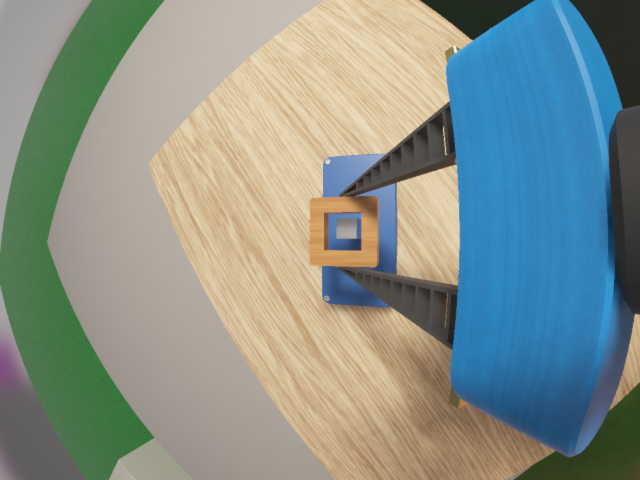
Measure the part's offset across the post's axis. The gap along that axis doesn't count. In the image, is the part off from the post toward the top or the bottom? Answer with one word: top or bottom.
bottom
